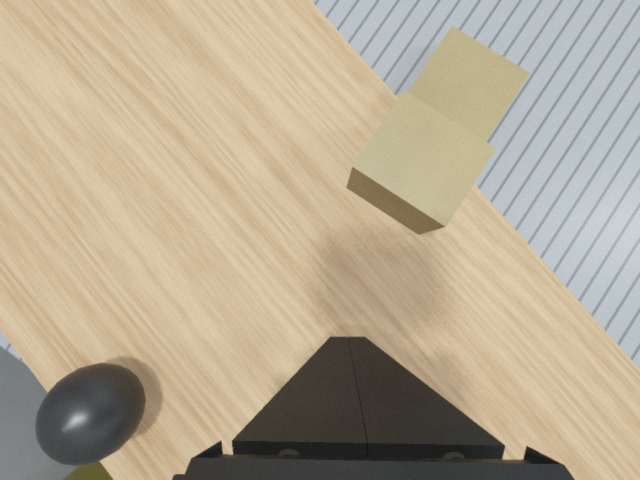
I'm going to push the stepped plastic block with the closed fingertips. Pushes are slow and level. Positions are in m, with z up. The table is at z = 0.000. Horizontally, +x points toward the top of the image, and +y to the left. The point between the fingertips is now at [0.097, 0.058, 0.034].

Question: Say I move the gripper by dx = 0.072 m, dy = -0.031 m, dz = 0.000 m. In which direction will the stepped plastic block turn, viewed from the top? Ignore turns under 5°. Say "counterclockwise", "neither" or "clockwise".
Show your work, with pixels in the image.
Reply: The push goes from [347, 342] to [417, 174].
In the image, it goes mostly up.
The center of mass is at [427, 145]. Projected to the push's height, it's at [440, 131].
The push's line passes through the center of mass.
Pushing up, through the center of mass, slides it with almost no turn.
Answer: neither
